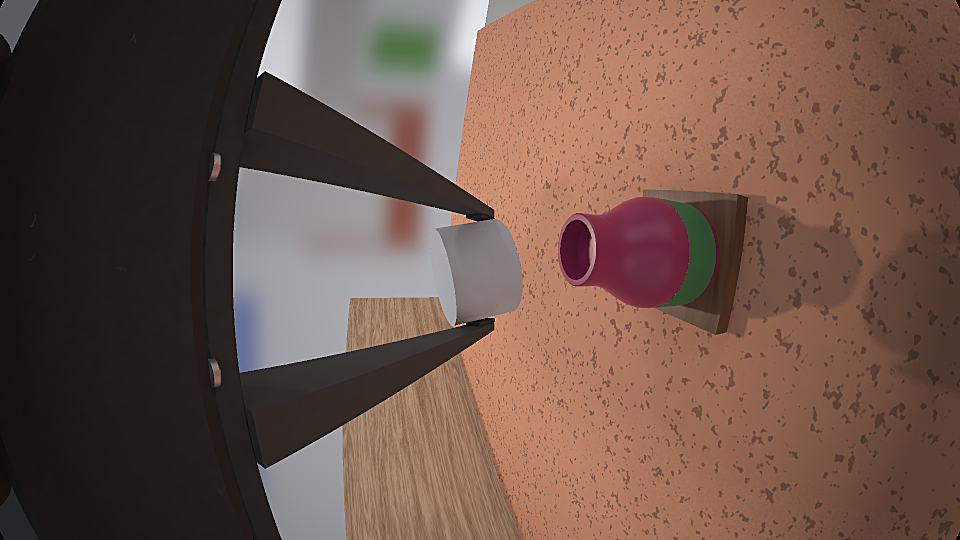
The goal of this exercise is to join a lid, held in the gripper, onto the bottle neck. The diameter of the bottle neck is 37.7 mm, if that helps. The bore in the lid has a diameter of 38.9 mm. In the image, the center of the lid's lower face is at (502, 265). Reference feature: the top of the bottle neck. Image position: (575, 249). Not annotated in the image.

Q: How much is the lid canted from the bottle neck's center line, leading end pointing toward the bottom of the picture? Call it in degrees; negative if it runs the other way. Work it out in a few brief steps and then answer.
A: Leading end at (502, 265)
20 mm back along its center line: (460, 273)
If it were straight, that would be at (459, 265)
The difference has a component of 8.5 px toward the bottom of the picture
At about 2.26 px/mm, that's 8.5 / 2.26 = 3.8 mm
Its back end leans asin(3.8 / 20) = 11° that way, so its leading end points toward the top of the picture
Final answer: -11

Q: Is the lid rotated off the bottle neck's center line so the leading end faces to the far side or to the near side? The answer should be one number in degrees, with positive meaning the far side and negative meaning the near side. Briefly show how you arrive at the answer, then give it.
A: Leading end at (502, 265)
20 mm back along its center line: (460, 273)
If it were straight, that would be at (459, 265)
The difference has a component of 0.1 px to the near side
At about 0.54 px/mm, that's 0.1 / 0.54 = 0.2 mm
Its back end leans asin(0.2 / 20) = 1° that way, so its leading end points to the far side
Final answer: 1

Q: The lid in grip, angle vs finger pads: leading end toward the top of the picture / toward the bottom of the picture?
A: Up

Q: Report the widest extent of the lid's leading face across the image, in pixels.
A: 94

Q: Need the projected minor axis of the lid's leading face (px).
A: 34

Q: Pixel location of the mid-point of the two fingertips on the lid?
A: (488, 269)

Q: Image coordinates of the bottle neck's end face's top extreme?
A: (575, 214)

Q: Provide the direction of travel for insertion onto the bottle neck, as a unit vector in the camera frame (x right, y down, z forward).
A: [0.96, 0.00, 0.29]

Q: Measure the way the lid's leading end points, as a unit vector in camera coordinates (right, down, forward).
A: [0.94, -0.19, 0.29]

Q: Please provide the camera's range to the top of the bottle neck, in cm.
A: 17.6 cm

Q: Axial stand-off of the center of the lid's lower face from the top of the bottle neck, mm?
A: 40.3 mm

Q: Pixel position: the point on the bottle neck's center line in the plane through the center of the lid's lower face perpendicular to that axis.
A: (501, 247)

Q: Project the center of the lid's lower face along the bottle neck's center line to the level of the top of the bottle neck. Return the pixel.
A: (575, 265)
